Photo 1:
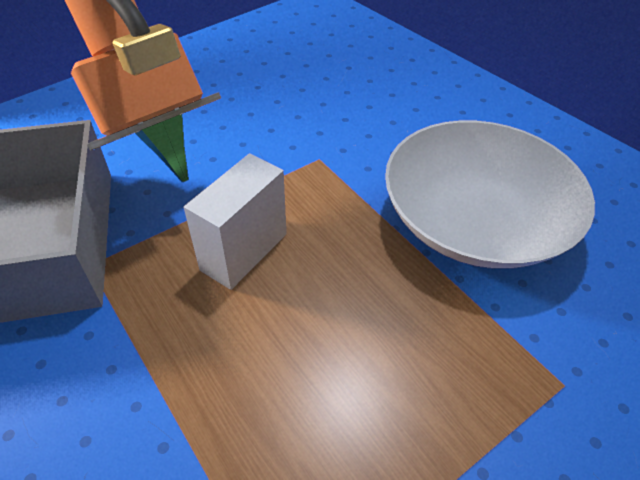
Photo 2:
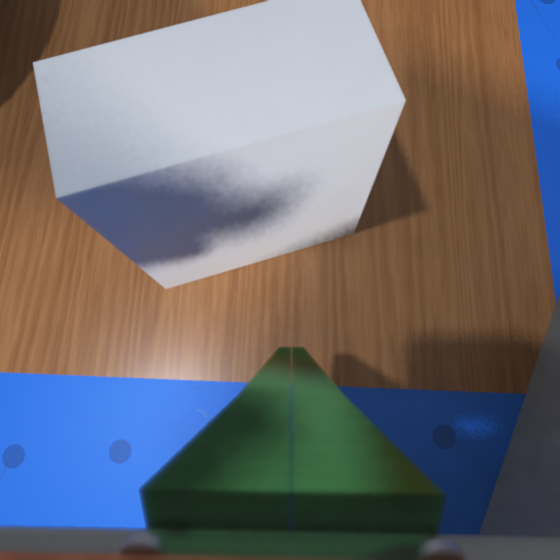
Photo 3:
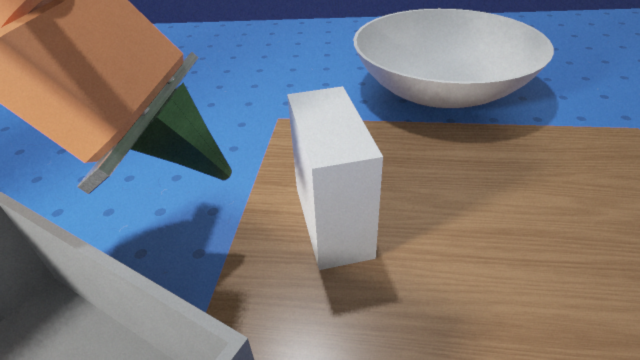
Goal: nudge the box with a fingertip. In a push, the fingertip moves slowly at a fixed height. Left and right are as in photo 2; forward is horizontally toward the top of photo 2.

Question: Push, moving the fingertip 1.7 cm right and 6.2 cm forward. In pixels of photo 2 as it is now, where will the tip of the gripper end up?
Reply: (347, 144)

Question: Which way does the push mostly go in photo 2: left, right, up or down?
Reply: up

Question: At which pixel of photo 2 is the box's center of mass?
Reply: (236, 171)

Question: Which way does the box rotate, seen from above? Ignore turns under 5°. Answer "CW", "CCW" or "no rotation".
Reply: CCW

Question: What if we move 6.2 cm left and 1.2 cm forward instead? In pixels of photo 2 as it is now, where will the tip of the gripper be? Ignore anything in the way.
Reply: (61, 308)

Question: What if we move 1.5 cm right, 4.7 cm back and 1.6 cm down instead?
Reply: (350, 540)
